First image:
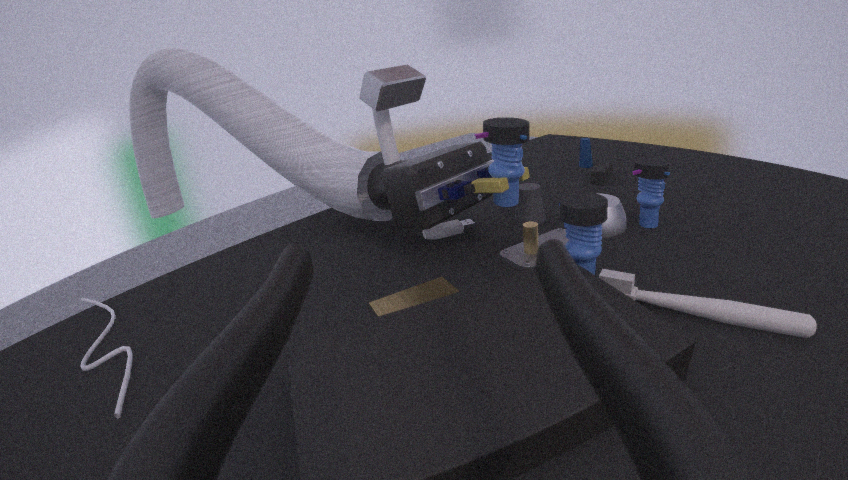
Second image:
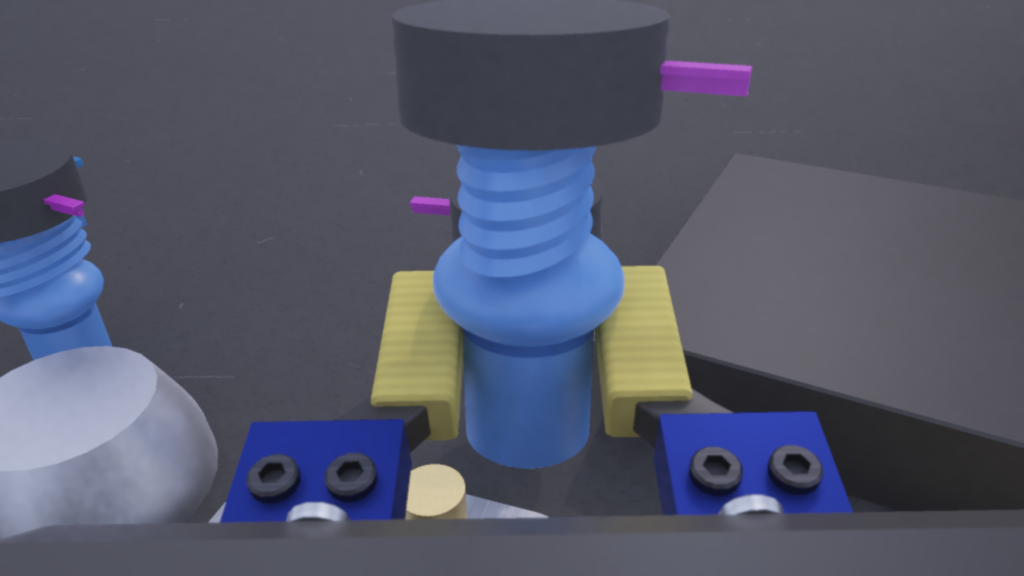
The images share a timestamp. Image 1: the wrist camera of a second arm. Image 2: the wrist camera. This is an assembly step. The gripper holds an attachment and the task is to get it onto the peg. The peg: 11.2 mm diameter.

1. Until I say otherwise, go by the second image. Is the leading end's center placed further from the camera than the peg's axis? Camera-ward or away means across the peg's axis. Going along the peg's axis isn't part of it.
No

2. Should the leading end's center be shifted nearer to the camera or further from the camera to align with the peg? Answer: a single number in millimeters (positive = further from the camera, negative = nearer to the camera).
+11

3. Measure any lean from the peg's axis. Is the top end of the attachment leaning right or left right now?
Right

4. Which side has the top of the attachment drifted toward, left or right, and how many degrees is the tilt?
Right, 2°

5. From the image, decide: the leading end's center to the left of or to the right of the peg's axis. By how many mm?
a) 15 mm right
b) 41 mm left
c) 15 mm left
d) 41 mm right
a

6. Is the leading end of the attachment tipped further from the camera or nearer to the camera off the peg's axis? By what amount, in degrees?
6° nearer

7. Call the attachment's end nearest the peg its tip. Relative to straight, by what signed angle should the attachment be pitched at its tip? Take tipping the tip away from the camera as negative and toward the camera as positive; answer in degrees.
-6°

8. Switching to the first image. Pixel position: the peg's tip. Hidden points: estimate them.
(530,224)

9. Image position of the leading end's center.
(506,202)

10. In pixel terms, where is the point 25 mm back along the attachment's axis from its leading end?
(506,167)

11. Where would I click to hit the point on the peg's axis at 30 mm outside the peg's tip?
(528,184)

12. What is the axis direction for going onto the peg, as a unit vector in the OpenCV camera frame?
[0.14, 0.91, 0.40]

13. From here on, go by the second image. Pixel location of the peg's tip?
(431,489)

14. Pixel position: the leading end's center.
(527,430)

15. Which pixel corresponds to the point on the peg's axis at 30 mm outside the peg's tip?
(413,344)

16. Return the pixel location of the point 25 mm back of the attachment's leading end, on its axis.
(528,269)

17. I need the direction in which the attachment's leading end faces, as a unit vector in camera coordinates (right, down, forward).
[0.00, 0.89, 0.45]

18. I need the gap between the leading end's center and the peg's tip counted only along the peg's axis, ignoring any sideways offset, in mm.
21

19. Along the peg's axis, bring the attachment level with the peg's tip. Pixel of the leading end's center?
(530,531)

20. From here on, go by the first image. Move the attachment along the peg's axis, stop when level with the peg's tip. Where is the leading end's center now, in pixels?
(508,230)

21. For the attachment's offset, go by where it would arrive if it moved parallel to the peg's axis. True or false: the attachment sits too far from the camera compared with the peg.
False

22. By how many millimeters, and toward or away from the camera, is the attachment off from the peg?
9 mm toward the camera.
